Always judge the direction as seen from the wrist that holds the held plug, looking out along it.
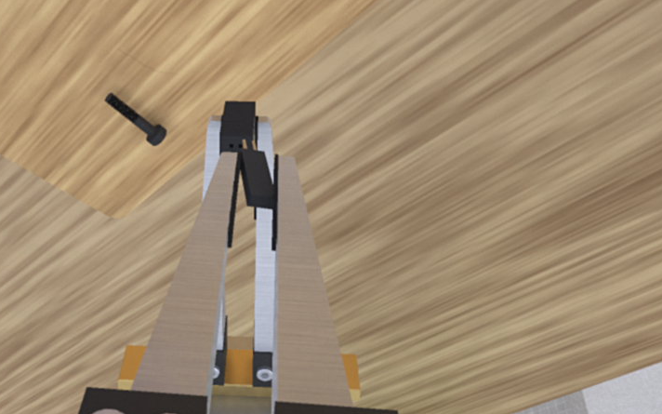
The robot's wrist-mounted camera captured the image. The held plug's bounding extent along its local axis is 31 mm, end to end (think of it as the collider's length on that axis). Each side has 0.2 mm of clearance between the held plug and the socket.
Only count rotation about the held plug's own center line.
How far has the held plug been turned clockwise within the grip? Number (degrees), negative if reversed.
+9
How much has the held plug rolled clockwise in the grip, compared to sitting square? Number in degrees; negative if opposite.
+9
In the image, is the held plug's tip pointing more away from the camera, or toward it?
Away
